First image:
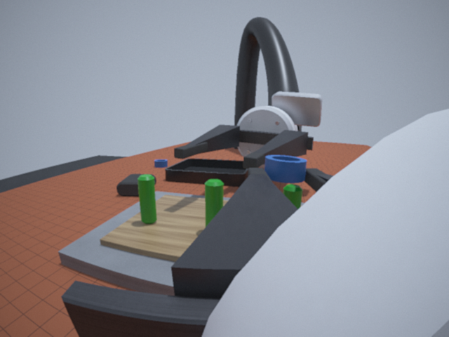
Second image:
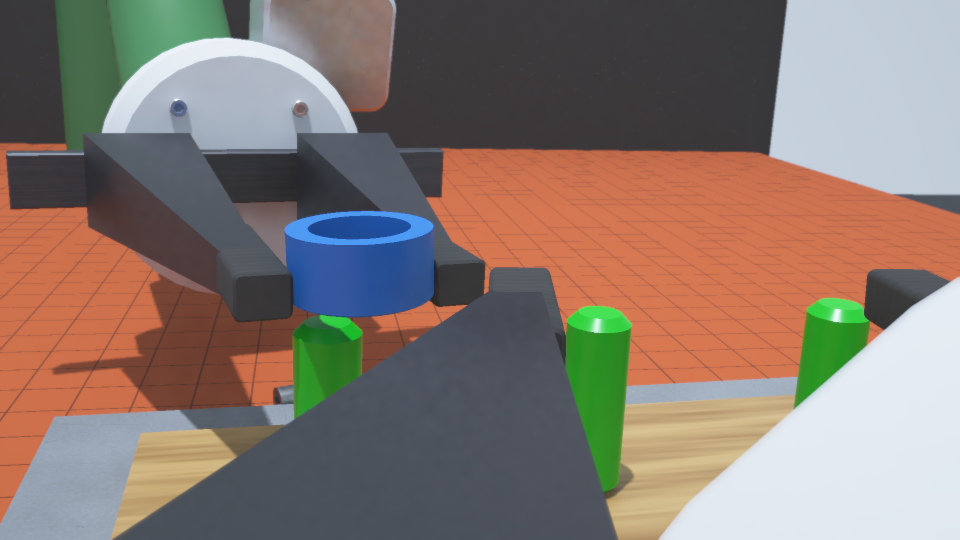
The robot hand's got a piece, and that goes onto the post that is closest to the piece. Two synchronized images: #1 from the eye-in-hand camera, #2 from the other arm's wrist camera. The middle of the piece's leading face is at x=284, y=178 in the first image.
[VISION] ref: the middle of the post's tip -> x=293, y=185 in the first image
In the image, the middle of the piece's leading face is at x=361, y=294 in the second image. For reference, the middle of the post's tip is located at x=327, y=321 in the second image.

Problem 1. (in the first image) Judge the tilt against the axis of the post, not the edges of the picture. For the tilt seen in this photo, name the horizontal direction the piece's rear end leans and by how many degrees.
Right, 2°
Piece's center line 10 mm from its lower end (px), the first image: x=285, y=162
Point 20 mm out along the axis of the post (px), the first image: x=295, y=153
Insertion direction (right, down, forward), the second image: [-0.04, 0.97, 0.26]
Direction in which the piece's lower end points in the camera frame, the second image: [0.00, 0.96, 0.27]
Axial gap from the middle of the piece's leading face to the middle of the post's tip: 4.6 mm
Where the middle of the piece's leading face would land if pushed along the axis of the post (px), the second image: x=361, y=319
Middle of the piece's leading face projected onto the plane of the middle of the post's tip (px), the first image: x=283, y=185

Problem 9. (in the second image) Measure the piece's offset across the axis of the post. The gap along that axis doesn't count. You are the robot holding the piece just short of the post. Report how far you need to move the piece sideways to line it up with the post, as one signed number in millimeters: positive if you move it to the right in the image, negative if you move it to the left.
-6.0 mm

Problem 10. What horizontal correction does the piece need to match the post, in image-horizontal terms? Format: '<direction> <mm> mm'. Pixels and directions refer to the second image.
left 6.0 mm
